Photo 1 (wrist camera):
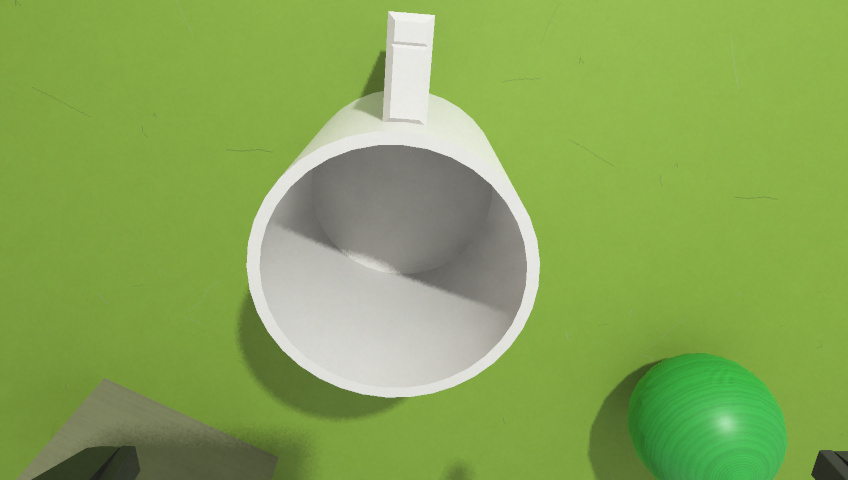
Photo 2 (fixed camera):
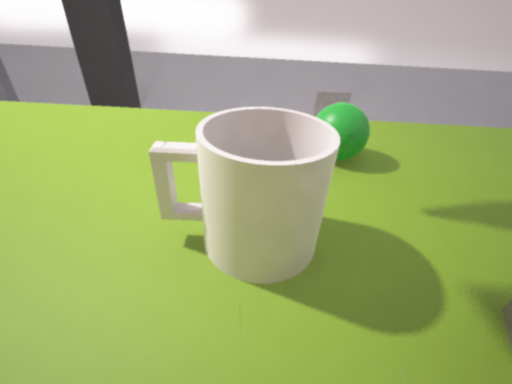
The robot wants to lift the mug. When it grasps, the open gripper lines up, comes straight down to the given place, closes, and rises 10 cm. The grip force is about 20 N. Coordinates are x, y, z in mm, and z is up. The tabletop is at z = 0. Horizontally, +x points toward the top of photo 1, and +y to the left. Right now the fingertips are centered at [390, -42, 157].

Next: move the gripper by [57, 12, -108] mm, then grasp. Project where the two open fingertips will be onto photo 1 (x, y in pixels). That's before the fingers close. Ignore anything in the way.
[228, 38] and [585, 43]

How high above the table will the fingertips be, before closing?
49 mm

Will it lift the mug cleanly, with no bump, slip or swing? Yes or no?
Yes
